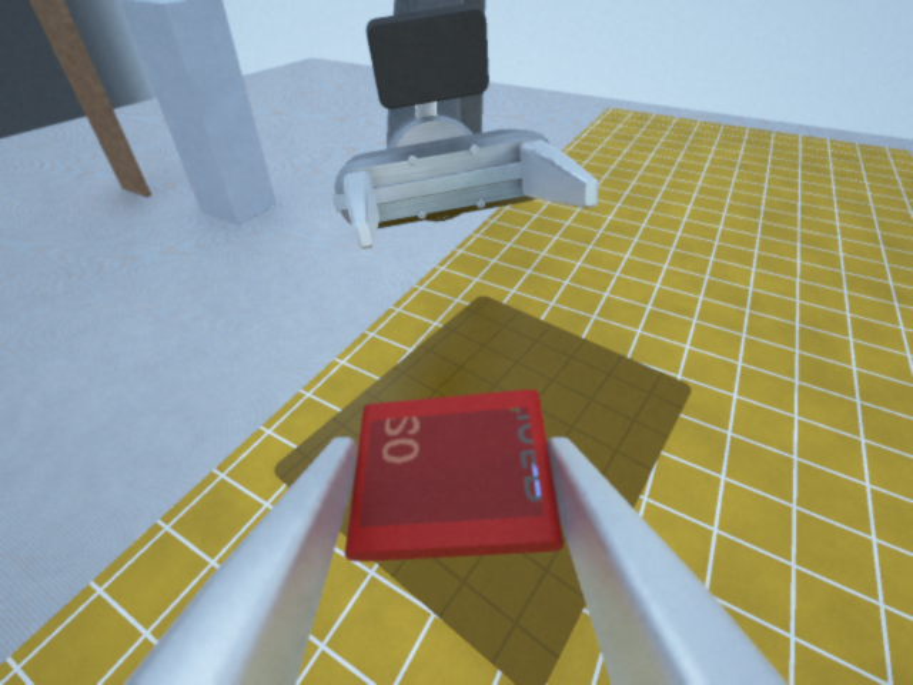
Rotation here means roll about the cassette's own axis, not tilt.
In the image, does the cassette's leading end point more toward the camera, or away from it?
away

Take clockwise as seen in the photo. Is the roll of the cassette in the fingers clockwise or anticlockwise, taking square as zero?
anticlockwise

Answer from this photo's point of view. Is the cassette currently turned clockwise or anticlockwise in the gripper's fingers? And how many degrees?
9° anticlockwise

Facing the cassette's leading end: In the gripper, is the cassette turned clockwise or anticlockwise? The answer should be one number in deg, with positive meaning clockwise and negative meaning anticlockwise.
+9
